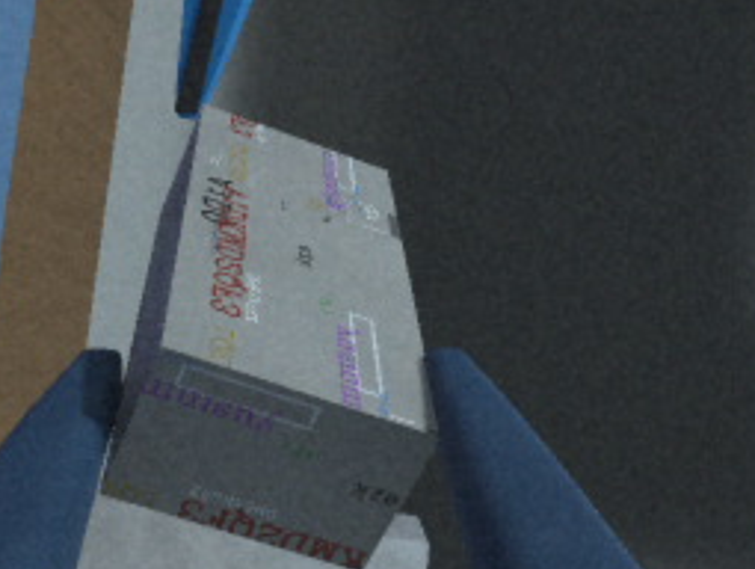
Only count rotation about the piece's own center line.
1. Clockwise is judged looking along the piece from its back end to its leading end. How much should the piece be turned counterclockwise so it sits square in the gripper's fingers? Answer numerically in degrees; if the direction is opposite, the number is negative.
21
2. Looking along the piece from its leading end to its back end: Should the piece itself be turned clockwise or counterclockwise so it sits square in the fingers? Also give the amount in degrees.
clockwise, 21 deg
